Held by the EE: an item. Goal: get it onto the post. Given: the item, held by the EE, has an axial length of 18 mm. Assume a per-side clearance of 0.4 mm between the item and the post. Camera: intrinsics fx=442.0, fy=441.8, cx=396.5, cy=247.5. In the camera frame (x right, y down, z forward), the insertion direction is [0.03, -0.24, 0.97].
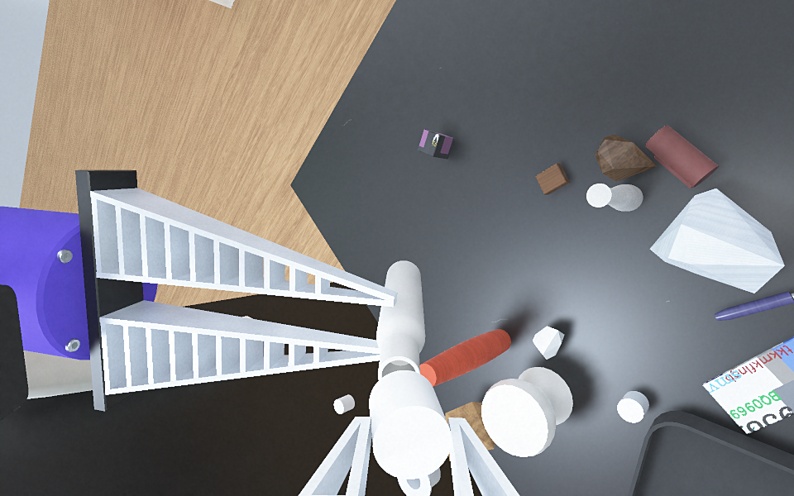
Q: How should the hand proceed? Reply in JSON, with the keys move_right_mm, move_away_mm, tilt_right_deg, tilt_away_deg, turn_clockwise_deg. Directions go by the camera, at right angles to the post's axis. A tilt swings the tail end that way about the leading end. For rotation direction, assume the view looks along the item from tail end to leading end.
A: {"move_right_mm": -1.2, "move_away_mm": -0.9, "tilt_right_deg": -8, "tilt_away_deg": 5, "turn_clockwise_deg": 0}
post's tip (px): (398, 375)
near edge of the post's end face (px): (399, 356)
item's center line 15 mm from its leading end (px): (410, 434)
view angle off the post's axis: 30 deg
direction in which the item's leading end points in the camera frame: [-0.11, -0.15, 0.98]
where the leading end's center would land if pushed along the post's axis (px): (403, 378)
